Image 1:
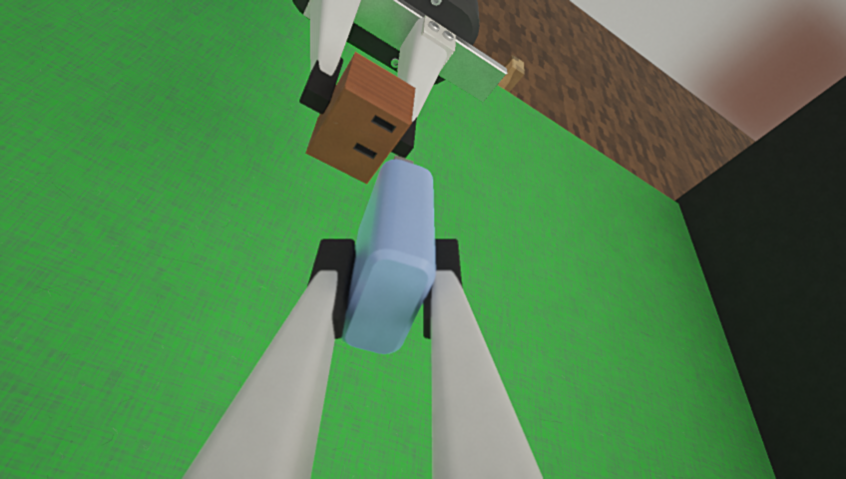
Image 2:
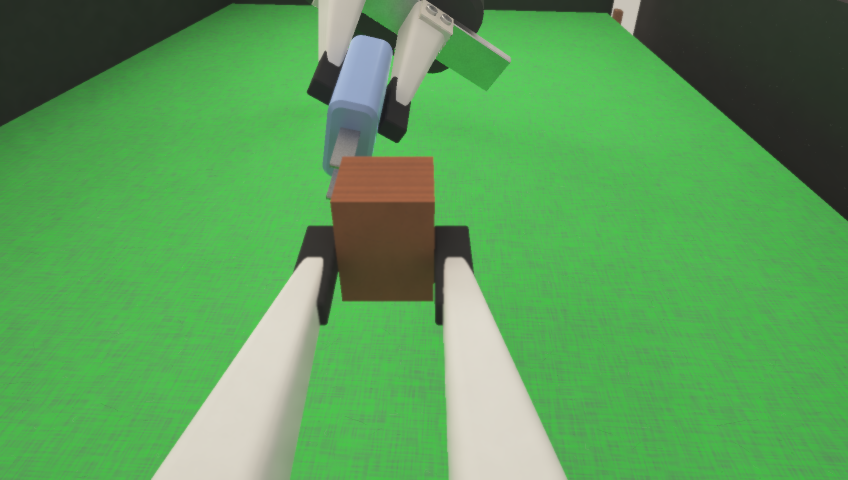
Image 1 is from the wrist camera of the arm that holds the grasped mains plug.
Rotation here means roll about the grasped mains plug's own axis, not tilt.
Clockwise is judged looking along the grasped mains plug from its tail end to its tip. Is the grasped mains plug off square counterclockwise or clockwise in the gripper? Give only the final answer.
clockwise
